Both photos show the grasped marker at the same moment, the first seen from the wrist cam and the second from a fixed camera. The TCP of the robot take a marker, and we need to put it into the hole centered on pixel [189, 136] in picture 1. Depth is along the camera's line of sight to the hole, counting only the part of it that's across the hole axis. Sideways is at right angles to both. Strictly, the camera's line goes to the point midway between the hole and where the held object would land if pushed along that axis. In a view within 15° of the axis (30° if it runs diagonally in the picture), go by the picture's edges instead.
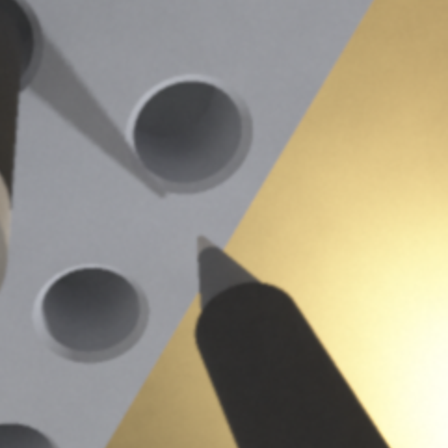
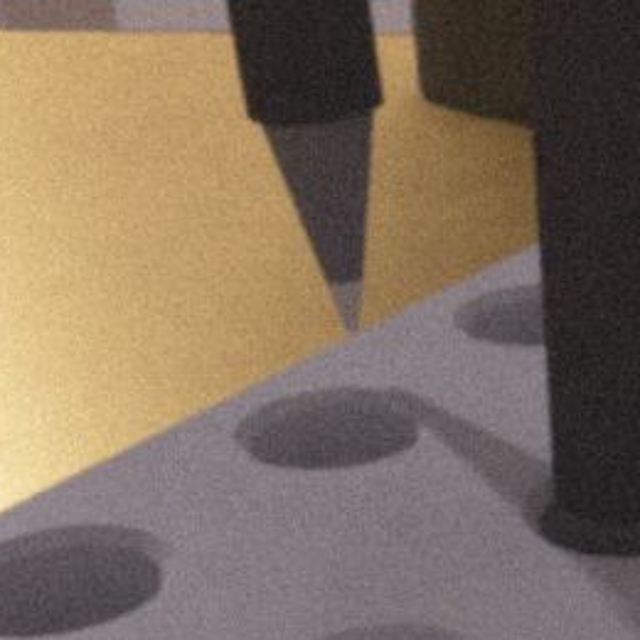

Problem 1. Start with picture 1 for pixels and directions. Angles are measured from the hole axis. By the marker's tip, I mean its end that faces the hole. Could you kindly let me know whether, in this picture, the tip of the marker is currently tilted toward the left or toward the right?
The tip is tilted toward the left.

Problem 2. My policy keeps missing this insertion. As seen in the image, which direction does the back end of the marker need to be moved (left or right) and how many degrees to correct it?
Left, 3 degrees

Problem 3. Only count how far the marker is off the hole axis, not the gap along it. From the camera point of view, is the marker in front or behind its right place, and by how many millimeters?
Behind, 17.5 mm
